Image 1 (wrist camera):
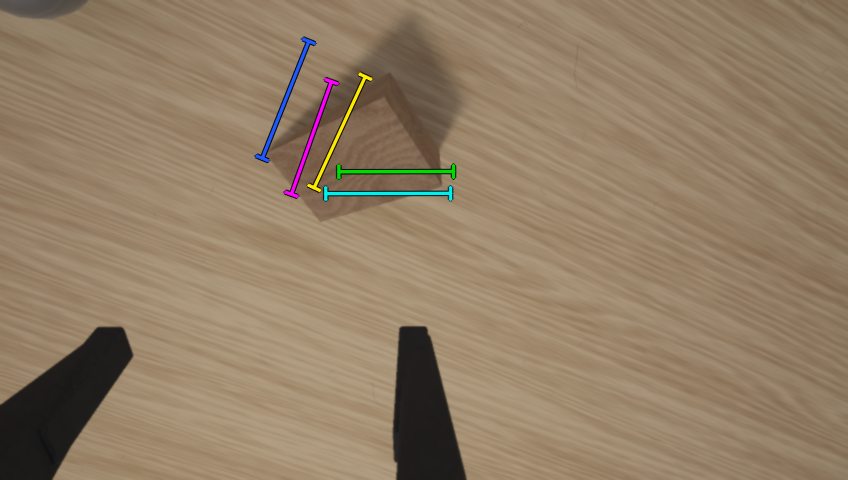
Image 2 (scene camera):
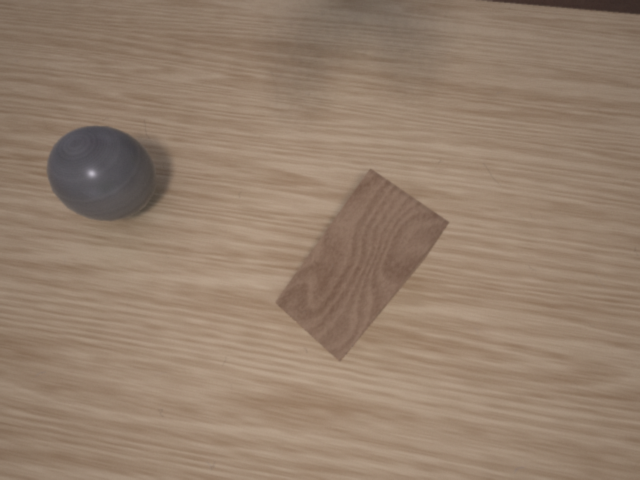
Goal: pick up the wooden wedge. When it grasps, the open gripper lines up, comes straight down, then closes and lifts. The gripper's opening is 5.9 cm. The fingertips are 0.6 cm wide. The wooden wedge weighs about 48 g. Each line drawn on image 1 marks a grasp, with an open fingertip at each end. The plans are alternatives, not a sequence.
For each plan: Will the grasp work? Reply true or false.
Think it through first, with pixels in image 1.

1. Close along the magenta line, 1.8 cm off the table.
Open fingertips: (291, 194) and (331, 81)
Way in: clear.
The fingers overlap it by 0.8 cm from their tips.
They meet a corner or a slope.
That's too steep for friction to hold.
Answer: false

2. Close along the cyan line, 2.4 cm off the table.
Open fingertips: (325, 193) and (450, 193)
Way in: clear.
The fingers overlap it by 1.0 cm from their tips.
They meet a corner or a slope.
That's too steep for friction to hold.
Answer: false
